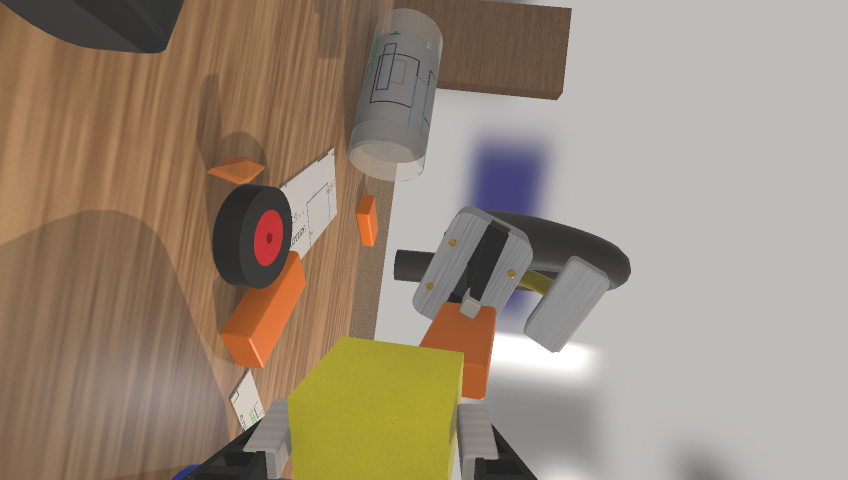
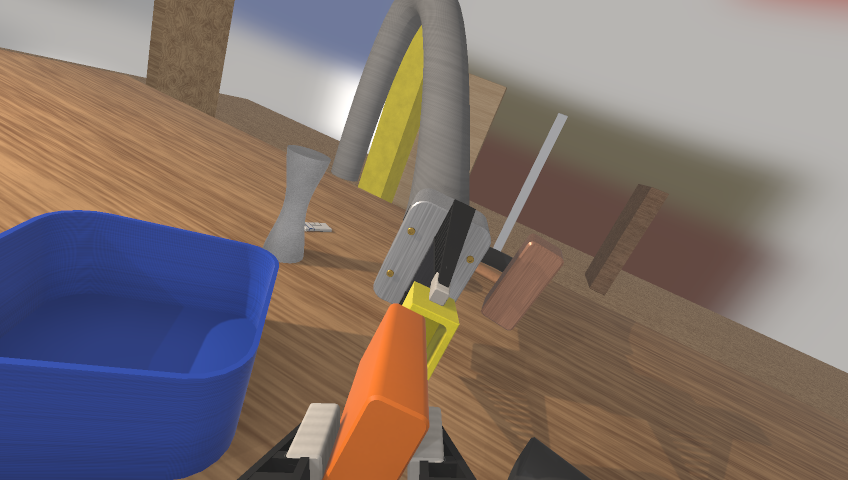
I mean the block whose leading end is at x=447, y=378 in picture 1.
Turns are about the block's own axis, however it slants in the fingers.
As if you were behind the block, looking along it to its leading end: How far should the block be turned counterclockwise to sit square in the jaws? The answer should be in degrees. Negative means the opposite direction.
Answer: 26

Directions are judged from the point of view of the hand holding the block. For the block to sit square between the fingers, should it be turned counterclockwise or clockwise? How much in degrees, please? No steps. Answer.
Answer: 26° counterclockwise

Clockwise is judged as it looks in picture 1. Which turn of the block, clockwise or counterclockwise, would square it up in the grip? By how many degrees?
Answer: 26° clockwise
